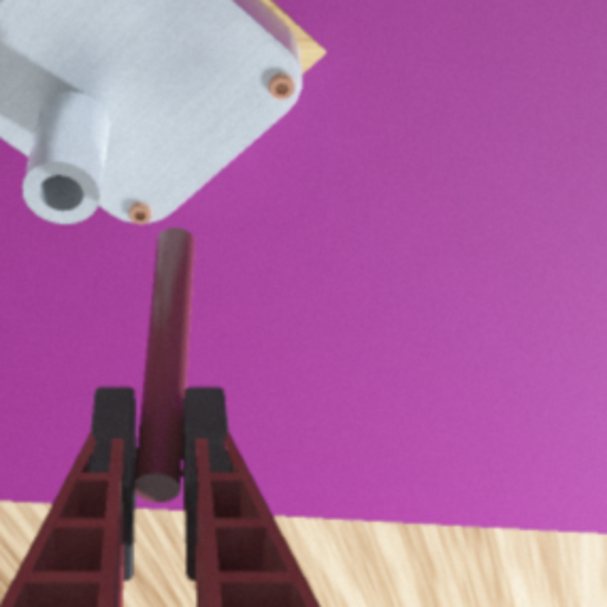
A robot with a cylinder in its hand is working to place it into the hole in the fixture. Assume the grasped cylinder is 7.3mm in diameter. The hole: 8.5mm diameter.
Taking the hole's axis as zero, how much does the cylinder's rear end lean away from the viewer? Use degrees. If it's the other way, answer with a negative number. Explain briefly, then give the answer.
If it were straight, the cylinder would be seen about 41° from end-on
It's seen about 40° from end-on
Its rear end leans 41 - 40 = 1° toward the viewer, so its tip points away from the viewer
=> -1

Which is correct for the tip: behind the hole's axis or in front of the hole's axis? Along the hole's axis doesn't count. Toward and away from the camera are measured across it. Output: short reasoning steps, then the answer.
Tip at [176, 242], hole at [61, 193]
Gap along the axis ≈ 3.5 mm
Pushed straight in, it lands at [176, 230]
Its miss has a component of 22.0 px away from the viewer
Scale that way ≈ 4.15 px/mm
Offset = 22.0 / 4.15 = 5.3 mm
=> behind

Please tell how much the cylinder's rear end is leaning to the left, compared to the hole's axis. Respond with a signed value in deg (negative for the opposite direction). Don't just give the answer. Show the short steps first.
Tip at [176, 242]
50 mm back along its center line: [159, 448]
If it were straight, that would be at [163, 452]
The difference has a component of 4.5 px to the left
At about 6.34 px/mm, that's 4.5 / 6.34 = 0.7 mm
Its rear end leans asin(0.7 / 50) = 1° that way, so its tip points to the right
=> +1

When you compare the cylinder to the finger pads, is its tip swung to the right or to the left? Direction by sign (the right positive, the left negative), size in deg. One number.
+3
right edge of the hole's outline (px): [83, 196]
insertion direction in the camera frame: [0.05, -0.77, 0.64]
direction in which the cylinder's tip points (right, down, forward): [0.06, -0.75, 0.66]
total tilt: 1 degree
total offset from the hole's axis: 23.1 mm
